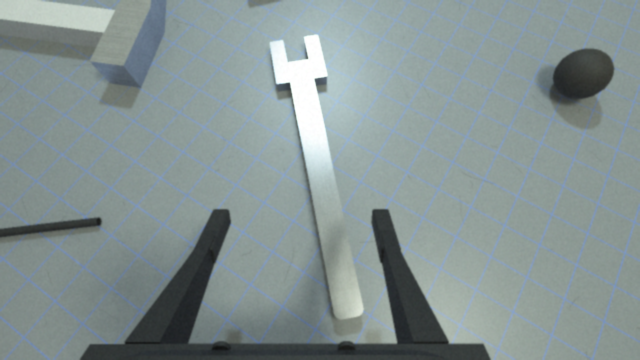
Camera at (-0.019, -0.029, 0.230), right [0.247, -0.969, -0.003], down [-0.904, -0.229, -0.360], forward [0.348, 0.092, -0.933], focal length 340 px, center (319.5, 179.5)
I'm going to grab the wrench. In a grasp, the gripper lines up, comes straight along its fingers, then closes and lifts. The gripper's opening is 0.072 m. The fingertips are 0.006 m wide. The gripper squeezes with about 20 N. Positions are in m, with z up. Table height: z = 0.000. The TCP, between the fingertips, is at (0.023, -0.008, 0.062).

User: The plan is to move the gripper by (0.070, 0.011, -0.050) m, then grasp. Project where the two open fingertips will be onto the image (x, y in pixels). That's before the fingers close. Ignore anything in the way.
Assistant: (265, 139) and (365, 139)

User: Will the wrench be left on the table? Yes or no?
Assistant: No

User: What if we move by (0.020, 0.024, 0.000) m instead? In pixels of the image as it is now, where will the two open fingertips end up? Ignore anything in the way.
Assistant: (201, 169) and (335, 169)

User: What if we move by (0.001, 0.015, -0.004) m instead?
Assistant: (206, 209) and (343, 209)

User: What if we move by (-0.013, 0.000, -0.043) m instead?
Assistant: (240, 254) and (357, 254)

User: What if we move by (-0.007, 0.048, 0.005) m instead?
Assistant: (132, 204) and (275, 203)

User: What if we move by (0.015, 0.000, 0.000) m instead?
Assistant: (240, 189) and (377, 189)

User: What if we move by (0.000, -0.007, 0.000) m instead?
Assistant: (244, 219) and (385, 219)

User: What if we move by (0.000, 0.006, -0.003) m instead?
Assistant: (220, 214) and (359, 214)

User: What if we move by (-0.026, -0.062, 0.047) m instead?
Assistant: (343, 294) and (555, 294)
